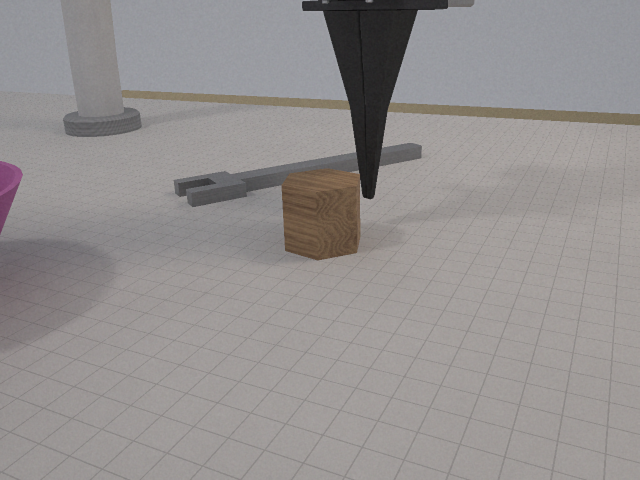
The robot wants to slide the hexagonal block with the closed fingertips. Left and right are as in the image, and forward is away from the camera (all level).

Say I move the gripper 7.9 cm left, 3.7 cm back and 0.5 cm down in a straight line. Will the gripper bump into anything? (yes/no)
yes
